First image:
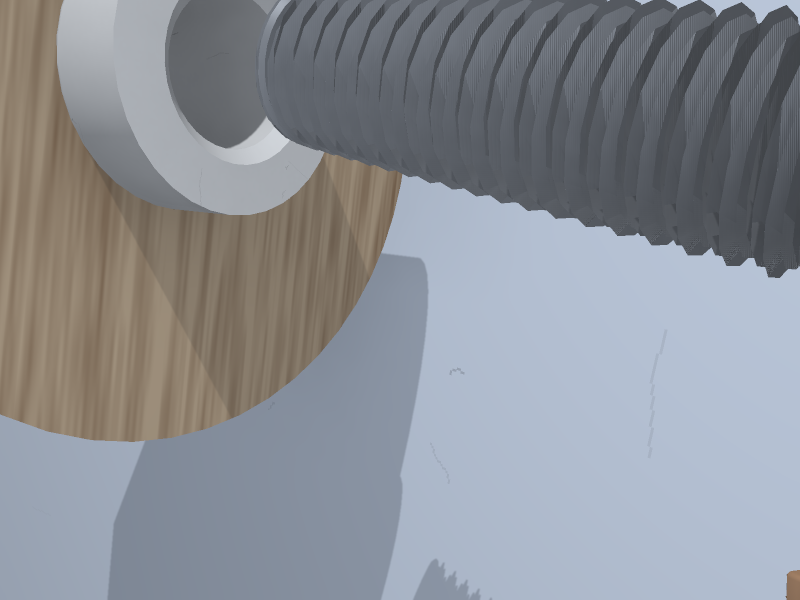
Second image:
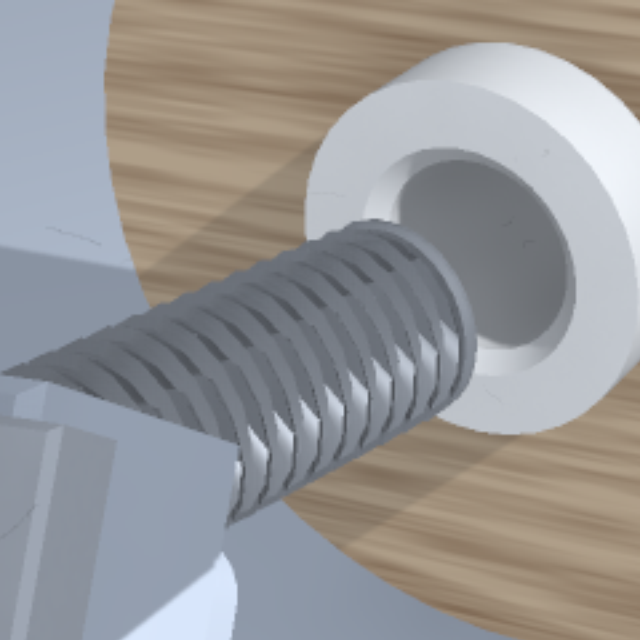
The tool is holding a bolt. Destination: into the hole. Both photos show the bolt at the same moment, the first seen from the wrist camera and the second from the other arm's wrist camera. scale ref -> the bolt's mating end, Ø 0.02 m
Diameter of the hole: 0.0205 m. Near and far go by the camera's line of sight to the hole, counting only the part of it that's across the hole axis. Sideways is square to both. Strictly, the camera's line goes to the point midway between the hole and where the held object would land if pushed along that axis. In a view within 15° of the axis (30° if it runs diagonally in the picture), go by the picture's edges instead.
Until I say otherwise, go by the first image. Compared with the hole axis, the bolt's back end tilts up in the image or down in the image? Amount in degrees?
9 degrees down
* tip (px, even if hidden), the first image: x=316, y=65
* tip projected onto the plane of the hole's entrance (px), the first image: x=242, y=70
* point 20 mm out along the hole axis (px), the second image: x=364, y=346
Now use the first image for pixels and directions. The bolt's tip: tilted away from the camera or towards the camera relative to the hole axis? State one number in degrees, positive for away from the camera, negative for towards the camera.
6
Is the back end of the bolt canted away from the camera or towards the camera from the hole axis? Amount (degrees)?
6 degrees towards
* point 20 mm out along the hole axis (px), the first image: x=361, y=62
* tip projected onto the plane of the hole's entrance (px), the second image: x=467, y=264
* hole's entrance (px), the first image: x=243, y=70
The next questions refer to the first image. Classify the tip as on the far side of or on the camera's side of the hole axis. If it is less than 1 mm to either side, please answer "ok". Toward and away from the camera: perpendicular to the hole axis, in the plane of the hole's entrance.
ok
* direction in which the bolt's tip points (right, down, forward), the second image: [0.57, -0.41, 0.71]
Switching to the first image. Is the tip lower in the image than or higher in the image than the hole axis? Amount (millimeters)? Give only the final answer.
0.0 mm
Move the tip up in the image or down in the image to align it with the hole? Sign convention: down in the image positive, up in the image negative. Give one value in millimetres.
0.0
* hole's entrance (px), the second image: x=467, y=264
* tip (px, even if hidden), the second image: x=402, y=316
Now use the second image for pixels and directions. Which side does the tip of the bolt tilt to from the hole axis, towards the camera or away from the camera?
towards
